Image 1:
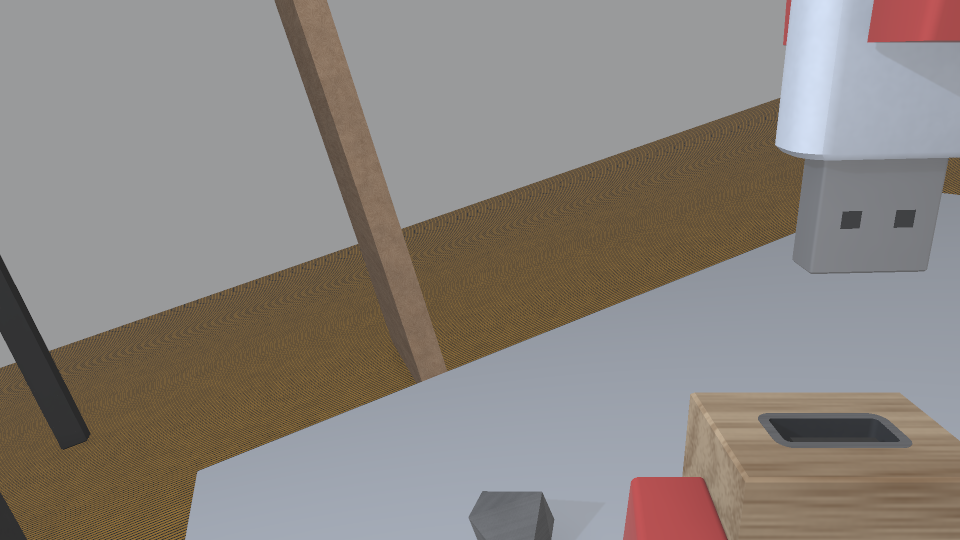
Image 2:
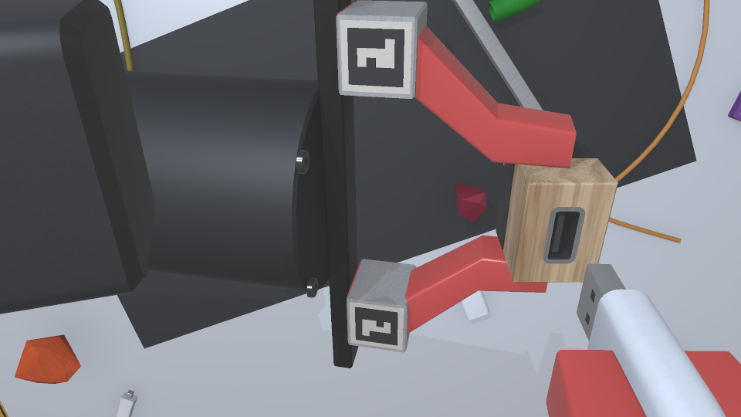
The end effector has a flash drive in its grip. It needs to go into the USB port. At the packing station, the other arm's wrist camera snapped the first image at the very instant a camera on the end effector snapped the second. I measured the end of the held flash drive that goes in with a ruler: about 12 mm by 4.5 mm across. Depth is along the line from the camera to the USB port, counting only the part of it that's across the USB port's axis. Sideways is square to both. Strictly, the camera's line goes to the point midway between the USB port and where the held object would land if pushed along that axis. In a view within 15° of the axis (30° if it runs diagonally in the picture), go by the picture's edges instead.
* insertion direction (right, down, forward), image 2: [0.02, -0.49, 0.87]
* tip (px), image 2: [593, 289]
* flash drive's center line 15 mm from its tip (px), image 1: [880, 121]
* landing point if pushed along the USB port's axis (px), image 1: [830, 430]
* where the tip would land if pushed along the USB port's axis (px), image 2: [563, 235]
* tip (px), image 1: [857, 266]
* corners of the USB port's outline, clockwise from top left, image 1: [766, 418], [876, 418], [902, 442], [785, 442]
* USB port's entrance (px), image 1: [832, 429]
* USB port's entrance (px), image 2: [563, 236]
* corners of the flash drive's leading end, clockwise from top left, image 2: [586, 262], [611, 263], [598, 313], [575, 313]

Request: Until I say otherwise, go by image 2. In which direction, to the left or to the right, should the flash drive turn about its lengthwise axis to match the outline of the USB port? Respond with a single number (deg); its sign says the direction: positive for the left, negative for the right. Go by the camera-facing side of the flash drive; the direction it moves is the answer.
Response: 0

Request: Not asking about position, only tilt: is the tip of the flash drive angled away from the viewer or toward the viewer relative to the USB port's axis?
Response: away
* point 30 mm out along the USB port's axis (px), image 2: [613, 328]
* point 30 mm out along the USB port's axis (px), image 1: [876, 164]
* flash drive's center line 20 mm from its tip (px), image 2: [632, 364]

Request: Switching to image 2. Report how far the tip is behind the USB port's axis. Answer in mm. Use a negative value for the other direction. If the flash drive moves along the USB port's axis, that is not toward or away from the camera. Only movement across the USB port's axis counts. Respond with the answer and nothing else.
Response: -0.2

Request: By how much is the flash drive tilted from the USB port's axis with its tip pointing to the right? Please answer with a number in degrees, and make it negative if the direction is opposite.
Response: 1
